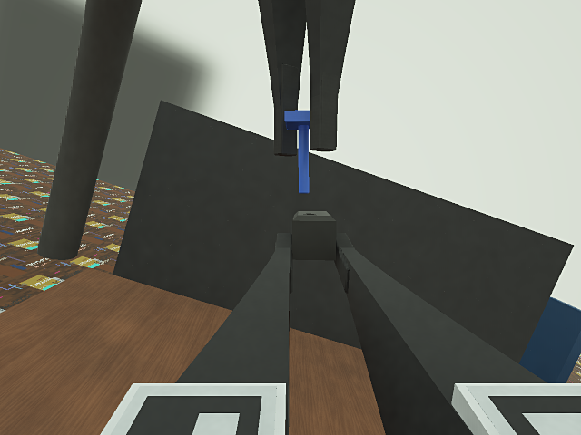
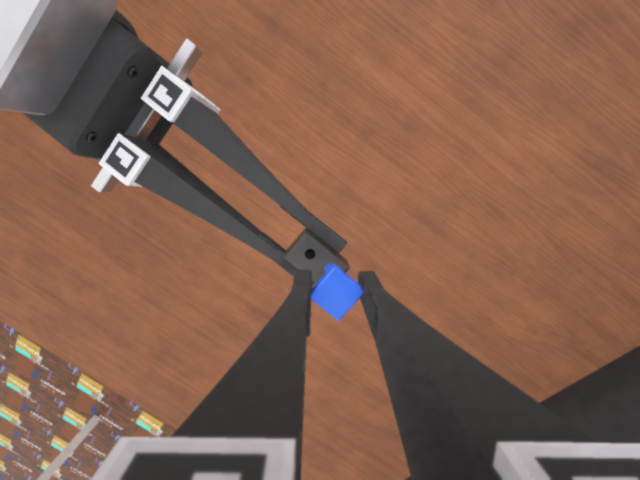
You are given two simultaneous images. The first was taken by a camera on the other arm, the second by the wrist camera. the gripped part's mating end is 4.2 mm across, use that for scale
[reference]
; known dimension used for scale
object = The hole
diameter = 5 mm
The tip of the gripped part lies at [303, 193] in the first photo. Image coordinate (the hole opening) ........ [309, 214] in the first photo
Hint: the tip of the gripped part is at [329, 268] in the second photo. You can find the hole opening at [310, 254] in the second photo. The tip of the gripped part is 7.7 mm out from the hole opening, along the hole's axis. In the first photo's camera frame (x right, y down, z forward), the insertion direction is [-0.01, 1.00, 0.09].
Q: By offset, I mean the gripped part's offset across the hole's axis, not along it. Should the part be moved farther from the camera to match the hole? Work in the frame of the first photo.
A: No

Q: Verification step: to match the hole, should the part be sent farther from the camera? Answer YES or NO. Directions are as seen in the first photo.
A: NO

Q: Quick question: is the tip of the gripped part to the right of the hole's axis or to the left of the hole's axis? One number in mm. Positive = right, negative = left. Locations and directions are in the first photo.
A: -2.3

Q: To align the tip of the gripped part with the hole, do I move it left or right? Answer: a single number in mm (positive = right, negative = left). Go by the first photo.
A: 2.3
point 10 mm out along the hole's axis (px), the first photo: [309, 187]
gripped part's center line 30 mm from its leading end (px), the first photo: [303, 118]
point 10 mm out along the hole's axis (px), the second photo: [310, 260]
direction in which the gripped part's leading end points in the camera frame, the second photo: [-0.05, -0.21, 0.98]
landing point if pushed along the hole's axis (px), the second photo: [328, 263]
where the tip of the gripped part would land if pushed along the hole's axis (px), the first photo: [303, 212]
